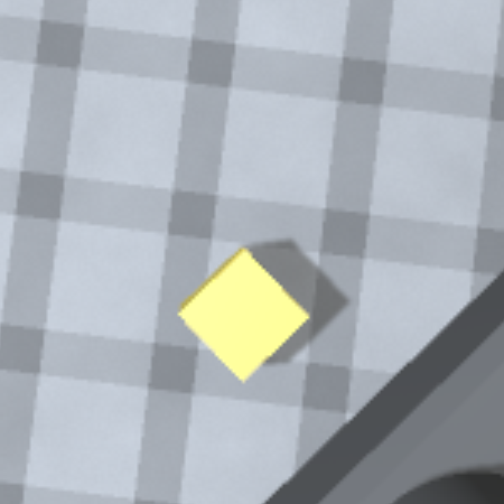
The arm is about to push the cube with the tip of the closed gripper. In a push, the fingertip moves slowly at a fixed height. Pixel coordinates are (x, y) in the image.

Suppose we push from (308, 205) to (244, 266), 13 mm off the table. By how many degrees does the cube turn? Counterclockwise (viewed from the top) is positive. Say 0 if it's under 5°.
22
